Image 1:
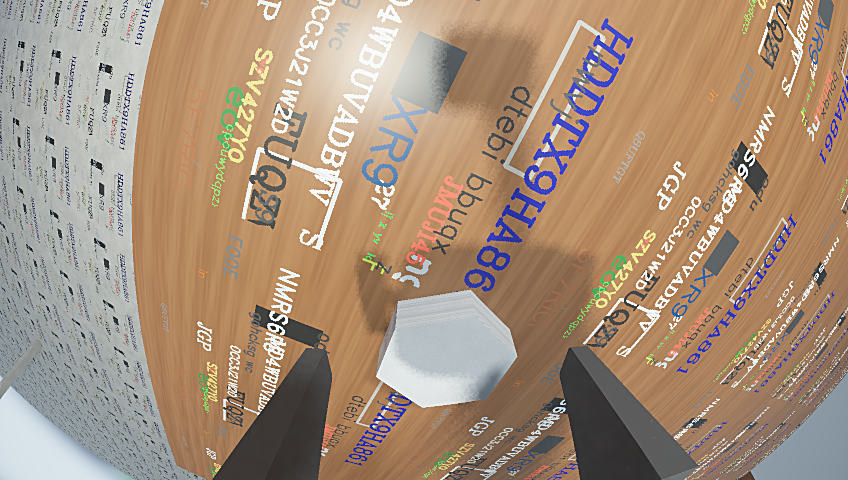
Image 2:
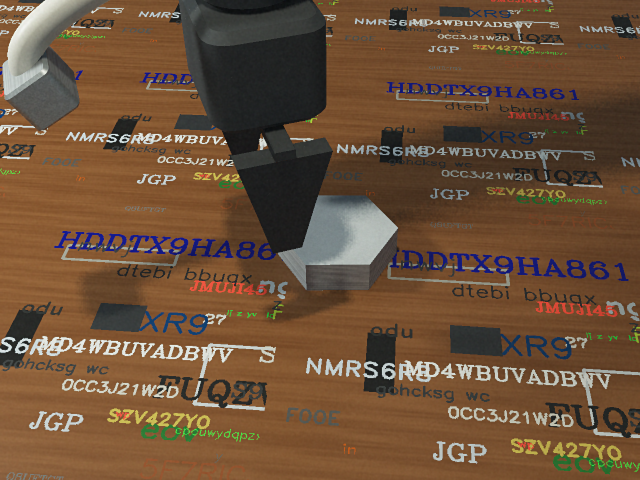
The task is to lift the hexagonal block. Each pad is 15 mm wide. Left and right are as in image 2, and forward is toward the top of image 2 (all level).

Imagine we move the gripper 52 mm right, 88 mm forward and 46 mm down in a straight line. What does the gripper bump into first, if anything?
The hexagonal block
